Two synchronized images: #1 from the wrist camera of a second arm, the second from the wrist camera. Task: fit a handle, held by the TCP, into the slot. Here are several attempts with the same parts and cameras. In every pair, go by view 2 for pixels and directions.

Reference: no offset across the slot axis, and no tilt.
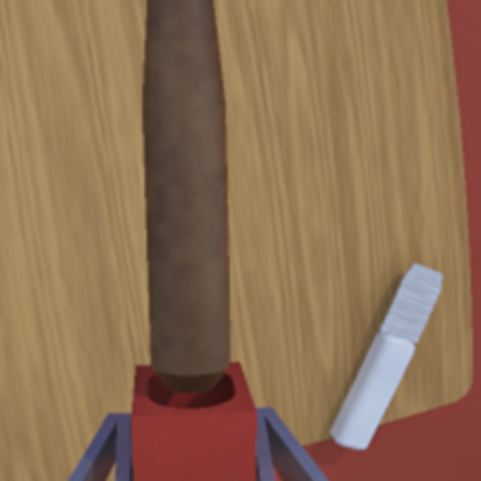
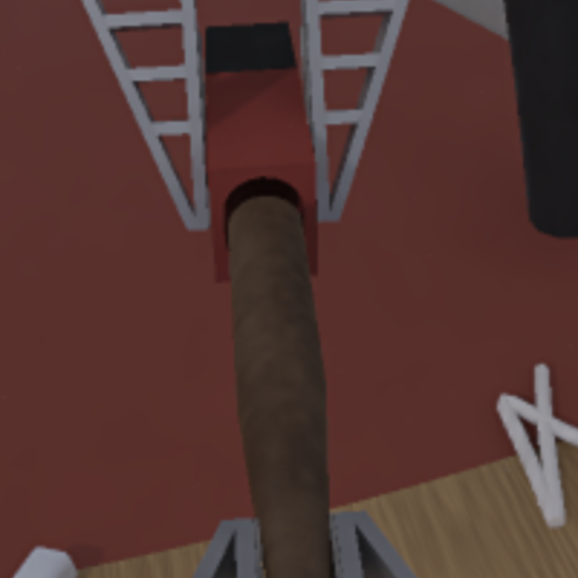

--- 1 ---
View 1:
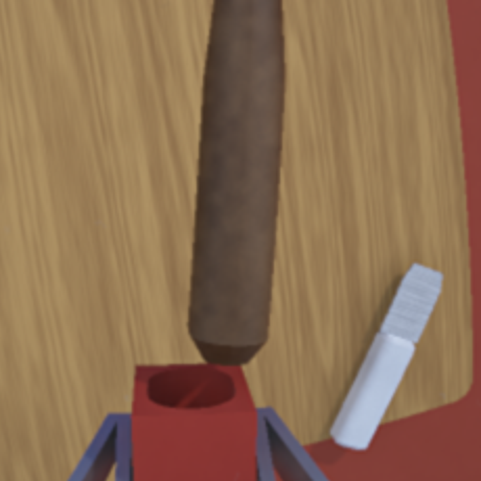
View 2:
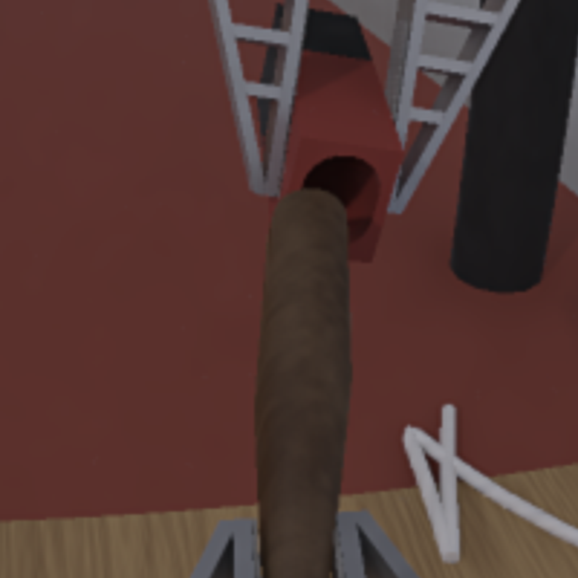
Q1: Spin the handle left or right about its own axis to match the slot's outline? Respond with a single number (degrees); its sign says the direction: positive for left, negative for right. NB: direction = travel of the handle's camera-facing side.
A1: 0
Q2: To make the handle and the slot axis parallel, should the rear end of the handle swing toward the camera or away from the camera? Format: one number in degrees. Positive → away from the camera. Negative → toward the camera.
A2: 0
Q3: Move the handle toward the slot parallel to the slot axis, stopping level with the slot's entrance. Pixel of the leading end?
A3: (304, 205)

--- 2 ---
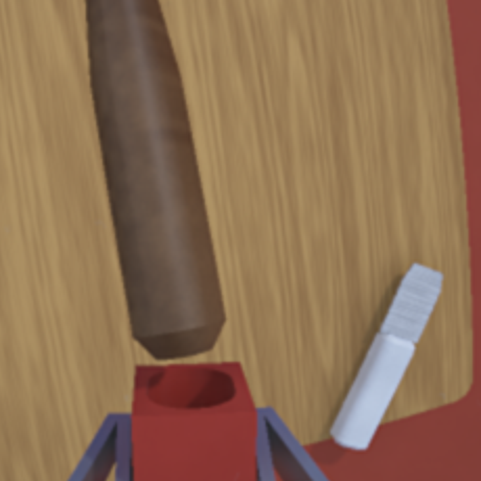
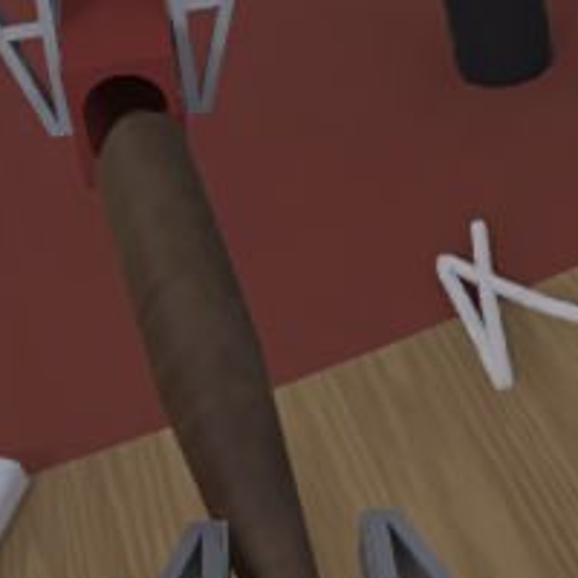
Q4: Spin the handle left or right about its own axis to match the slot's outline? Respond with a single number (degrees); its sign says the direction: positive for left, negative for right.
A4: +26
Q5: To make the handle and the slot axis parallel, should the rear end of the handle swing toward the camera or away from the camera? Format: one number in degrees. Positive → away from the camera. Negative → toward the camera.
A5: -13
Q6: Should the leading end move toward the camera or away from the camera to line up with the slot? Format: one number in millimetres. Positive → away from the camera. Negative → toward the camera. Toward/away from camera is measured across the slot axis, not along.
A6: +2
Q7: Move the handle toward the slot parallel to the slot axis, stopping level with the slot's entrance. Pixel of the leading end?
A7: (131, 112)

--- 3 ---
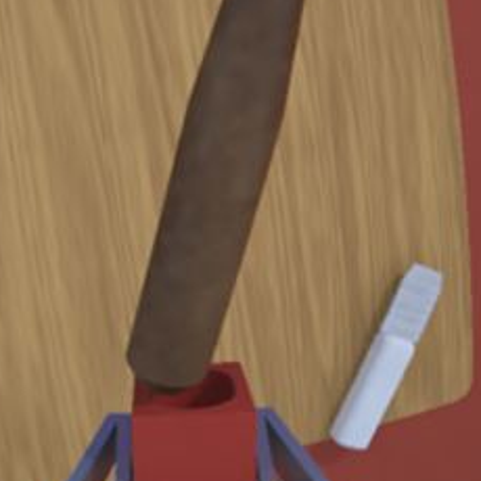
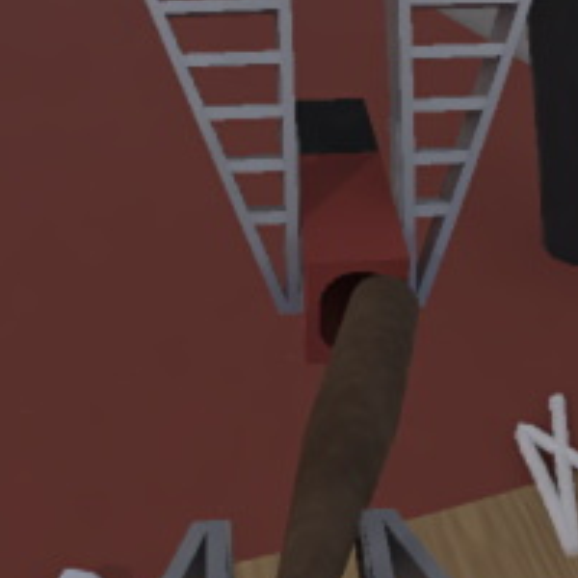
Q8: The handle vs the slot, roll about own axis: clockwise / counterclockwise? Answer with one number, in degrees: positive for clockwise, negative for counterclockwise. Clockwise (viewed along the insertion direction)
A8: +14
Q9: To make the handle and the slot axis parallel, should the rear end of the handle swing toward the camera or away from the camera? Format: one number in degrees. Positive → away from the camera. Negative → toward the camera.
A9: +18
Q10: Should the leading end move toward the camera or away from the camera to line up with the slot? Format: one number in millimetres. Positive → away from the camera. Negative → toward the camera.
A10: +1
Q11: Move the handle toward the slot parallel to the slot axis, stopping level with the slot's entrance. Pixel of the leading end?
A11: (380, 302)

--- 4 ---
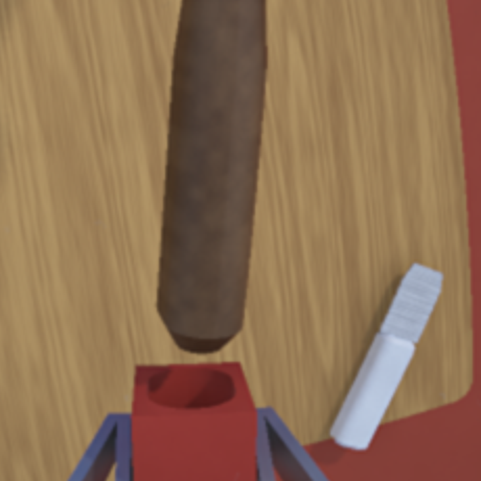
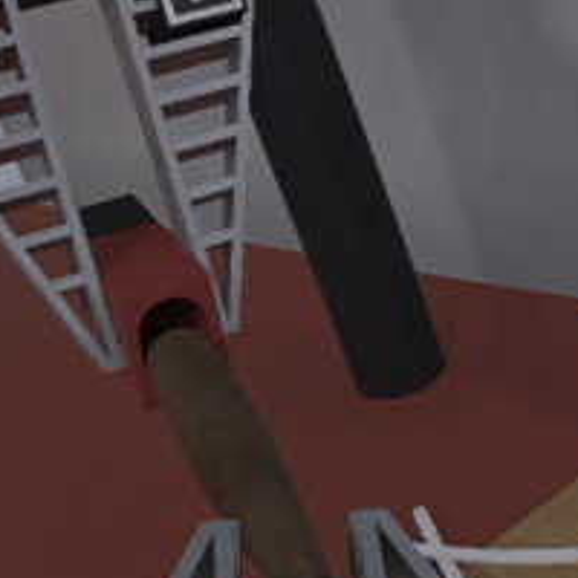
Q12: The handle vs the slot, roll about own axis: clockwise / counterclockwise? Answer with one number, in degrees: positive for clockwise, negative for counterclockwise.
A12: -11
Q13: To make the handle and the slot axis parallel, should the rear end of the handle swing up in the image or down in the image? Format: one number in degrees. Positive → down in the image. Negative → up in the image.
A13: +6
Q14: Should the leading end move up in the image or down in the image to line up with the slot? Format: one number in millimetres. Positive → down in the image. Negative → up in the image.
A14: -2
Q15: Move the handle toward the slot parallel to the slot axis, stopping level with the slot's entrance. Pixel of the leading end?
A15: (172, 352)
